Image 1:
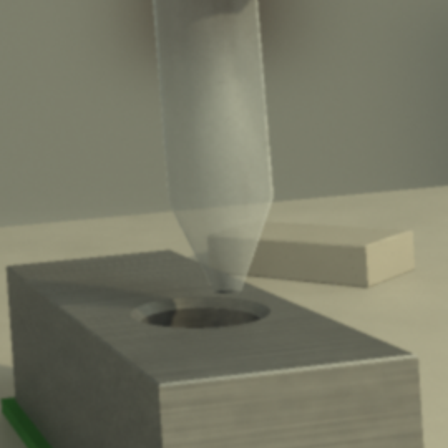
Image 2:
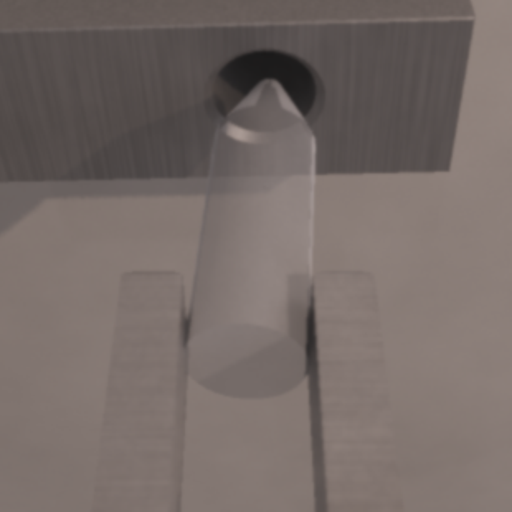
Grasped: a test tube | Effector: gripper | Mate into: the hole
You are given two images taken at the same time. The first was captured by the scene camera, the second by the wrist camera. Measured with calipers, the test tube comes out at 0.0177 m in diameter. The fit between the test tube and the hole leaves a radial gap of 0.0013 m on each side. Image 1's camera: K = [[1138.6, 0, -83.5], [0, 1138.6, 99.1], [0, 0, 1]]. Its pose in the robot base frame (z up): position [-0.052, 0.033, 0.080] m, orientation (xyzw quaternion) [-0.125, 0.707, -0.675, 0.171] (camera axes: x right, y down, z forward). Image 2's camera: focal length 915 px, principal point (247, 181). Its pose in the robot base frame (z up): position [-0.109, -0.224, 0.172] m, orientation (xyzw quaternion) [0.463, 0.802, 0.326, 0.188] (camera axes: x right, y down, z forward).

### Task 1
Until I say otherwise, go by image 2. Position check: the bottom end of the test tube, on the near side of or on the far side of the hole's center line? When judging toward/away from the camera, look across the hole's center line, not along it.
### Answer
Near side

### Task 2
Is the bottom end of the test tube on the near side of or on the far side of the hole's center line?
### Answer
Near side

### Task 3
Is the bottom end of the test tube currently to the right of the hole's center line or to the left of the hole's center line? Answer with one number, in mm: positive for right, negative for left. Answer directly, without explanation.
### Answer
1.0

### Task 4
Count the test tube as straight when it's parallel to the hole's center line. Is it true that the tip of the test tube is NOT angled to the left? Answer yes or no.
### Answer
yes

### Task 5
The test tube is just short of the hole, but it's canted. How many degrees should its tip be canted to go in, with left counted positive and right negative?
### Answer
+4°

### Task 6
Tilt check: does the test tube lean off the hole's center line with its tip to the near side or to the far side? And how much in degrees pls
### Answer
Far side, 1 degree

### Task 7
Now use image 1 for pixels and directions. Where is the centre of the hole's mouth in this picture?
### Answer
(199, 311)

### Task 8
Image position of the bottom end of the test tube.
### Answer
(227, 291)

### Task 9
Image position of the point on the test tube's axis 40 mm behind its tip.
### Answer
(209, 62)

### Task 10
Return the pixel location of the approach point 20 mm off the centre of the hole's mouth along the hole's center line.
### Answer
(191, 197)

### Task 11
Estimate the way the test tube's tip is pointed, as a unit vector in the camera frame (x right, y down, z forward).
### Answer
[0.07, 1.00, -0.04]

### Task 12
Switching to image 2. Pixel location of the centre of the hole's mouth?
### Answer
(264, 98)

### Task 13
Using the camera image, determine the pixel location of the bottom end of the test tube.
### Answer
(269, 88)

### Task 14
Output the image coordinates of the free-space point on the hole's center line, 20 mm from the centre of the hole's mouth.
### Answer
(265, 169)

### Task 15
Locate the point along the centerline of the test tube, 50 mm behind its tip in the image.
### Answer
(251, 296)

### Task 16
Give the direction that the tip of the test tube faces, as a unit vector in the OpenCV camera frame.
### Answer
[0.07, -0.69, 0.72]

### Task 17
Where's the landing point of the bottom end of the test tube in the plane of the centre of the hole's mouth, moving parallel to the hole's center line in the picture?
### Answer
(269, 78)

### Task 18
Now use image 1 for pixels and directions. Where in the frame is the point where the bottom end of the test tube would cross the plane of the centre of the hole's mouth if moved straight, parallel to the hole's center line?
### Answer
(228, 310)

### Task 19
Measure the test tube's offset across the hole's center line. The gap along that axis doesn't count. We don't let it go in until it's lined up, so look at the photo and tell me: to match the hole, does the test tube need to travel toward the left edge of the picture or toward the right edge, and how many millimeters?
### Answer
Toward the left edge, 5.0 mm

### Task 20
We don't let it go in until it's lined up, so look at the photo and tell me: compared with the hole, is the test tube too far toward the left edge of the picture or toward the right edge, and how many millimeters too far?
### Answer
Toward the right edge, 5.0 mm

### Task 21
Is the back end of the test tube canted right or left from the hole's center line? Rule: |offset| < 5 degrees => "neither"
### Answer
neither

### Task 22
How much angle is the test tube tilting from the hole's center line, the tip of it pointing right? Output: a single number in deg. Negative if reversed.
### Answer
1
